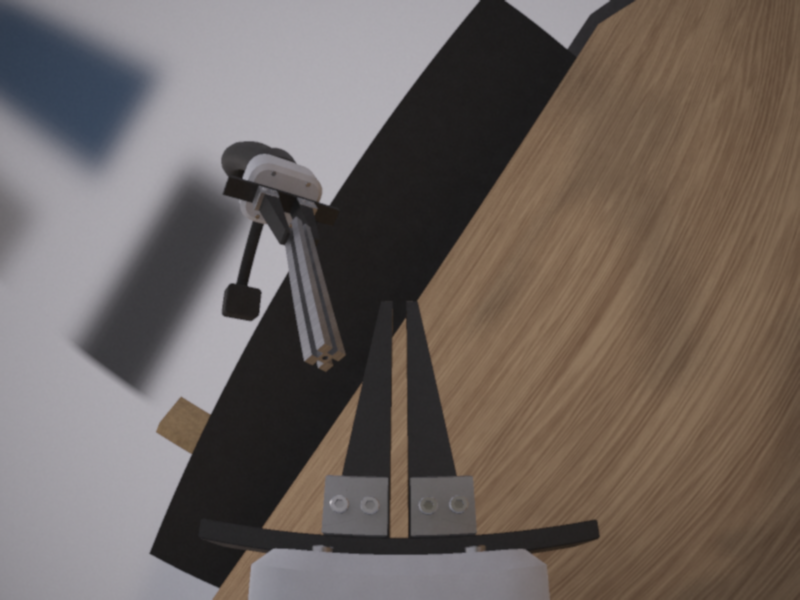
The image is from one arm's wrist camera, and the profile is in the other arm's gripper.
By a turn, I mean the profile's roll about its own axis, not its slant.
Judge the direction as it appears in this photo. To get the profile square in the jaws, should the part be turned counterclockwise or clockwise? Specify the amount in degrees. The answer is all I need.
20.4 degrees counterclockwise
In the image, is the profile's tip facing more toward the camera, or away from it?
Toward
